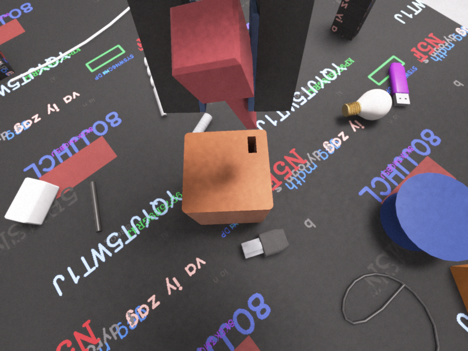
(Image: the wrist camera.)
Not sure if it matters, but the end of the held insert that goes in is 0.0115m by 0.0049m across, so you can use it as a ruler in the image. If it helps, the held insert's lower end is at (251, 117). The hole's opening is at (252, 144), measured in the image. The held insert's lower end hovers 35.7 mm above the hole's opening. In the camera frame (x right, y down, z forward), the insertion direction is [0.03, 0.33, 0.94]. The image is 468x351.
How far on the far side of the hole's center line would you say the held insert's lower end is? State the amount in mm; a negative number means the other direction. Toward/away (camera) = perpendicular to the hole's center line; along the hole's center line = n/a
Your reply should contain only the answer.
-3.2
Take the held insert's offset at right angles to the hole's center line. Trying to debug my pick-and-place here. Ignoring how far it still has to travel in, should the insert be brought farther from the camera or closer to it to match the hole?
Farther
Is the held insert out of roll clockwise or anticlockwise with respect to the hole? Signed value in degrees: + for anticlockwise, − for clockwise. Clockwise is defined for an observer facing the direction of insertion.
-2
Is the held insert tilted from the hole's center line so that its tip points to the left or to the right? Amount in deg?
right, 10°
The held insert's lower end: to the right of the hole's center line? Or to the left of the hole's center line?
left
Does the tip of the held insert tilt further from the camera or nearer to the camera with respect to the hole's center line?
further
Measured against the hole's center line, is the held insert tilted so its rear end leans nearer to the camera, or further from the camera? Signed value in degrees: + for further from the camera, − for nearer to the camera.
-18
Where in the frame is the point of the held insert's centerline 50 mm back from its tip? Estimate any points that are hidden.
(224, 70)
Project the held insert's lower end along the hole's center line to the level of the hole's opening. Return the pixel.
(249, 148)
